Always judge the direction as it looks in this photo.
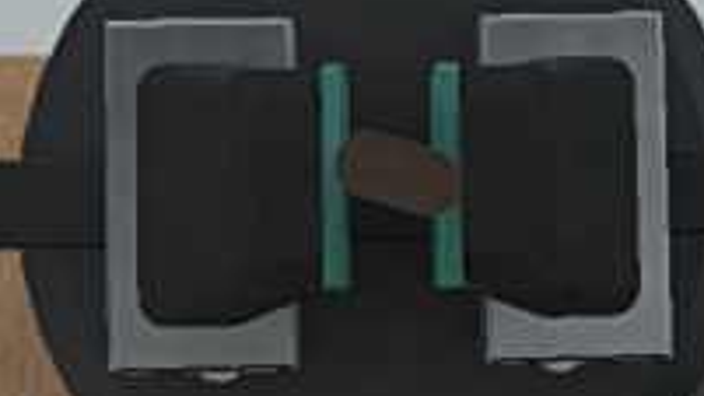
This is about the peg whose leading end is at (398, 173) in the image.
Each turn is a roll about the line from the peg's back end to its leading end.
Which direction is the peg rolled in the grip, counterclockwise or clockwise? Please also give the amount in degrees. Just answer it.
19.0° clockwise
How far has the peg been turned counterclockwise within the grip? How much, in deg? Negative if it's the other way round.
-19.0
